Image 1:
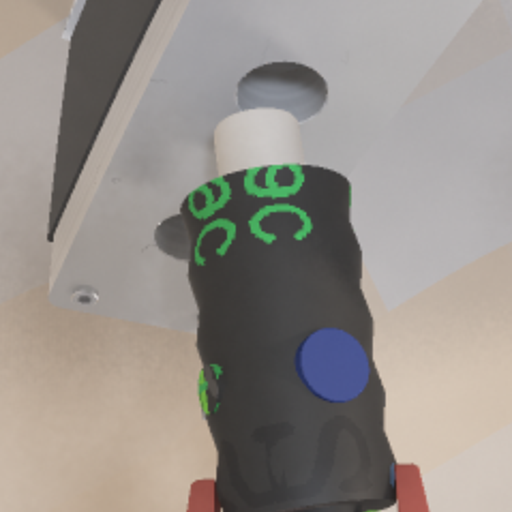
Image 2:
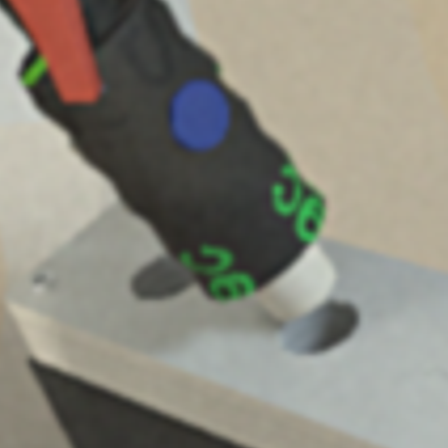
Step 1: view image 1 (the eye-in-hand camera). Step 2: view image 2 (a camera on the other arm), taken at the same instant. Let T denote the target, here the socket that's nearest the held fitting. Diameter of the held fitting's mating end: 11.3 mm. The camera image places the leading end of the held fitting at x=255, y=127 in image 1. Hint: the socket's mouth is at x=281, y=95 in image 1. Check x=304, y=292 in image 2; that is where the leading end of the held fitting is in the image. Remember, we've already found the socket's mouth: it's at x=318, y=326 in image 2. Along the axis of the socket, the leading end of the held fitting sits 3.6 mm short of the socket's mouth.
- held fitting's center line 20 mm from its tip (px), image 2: x=223, y=197
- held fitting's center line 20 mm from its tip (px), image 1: x=275, y=268
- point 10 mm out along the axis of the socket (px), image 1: x=284, y=151

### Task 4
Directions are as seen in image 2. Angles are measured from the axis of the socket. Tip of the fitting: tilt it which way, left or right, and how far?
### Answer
17° to the left

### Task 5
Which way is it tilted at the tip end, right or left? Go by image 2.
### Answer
right
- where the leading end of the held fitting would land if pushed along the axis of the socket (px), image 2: x=311, y=311

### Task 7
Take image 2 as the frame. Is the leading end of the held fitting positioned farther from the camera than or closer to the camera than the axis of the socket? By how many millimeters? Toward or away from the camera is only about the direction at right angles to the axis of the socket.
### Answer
4 mm farther

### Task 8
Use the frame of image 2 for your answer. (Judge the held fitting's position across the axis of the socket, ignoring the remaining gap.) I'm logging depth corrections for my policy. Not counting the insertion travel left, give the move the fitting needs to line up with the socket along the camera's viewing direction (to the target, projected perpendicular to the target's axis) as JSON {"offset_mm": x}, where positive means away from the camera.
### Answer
{"offset_mm": -4}
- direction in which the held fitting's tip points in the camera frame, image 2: [0.54, 0.64, 0.55]
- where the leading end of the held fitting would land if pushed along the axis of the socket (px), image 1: x=255, y=107
